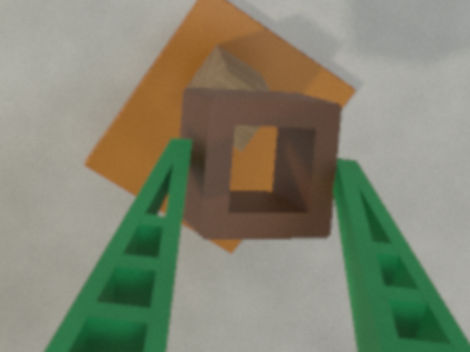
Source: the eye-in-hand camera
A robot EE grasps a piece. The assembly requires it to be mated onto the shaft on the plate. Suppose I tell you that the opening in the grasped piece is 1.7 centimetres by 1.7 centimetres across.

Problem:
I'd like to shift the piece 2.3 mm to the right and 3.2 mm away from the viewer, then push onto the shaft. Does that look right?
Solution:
Not yet. Swing the piece's tail end 15 deg to the left and 6 deg away from the viewer, pivoting on its leading end. Roll it 29 deg clockwise, as seen from its tail end. Then make that move, and push it straight on.
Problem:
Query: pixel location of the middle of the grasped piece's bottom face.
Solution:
[239, 152]
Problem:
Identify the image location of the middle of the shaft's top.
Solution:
[234, 111]
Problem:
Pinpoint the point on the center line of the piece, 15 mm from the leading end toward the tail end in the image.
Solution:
[263, 165]
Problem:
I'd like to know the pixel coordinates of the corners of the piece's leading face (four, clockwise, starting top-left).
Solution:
[182, 86], [302, 92], [291, 214], [173, 214]
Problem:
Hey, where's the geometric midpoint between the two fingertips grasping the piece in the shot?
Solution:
[262, 160]
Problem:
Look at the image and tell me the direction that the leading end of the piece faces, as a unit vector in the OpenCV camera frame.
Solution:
[-0.30, -0.09, 0.95]
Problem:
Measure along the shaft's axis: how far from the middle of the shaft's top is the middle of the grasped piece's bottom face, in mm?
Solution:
35.0 mm
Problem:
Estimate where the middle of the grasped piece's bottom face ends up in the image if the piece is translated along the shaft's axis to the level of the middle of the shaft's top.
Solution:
[222, 103]
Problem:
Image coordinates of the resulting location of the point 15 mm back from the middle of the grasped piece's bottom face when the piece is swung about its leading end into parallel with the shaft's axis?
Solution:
[248, 179]
